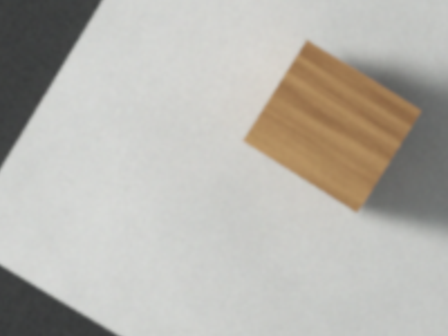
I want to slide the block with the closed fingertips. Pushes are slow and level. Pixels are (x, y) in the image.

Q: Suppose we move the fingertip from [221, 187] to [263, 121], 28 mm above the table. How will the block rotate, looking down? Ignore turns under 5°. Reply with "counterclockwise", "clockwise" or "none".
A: clockwise
